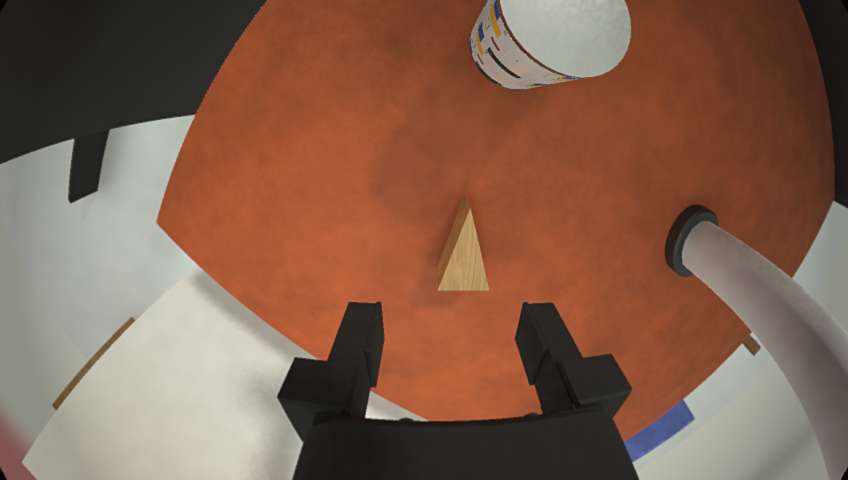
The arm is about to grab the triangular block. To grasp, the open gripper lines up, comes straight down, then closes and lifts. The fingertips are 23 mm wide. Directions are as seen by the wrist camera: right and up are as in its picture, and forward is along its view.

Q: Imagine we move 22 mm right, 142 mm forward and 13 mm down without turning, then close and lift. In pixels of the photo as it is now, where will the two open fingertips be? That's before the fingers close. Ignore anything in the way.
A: [426, 294] and [494, 294]

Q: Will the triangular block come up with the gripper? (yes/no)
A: no

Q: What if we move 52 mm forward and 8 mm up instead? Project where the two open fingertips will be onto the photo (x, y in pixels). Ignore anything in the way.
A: [393, 286] and [494, 287]

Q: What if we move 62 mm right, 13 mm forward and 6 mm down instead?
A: [504, 323] and [606, 316]

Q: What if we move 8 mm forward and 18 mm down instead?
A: [386, 349] and [511, 349]

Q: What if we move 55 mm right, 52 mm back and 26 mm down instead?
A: [526, 426] and [663, 396]
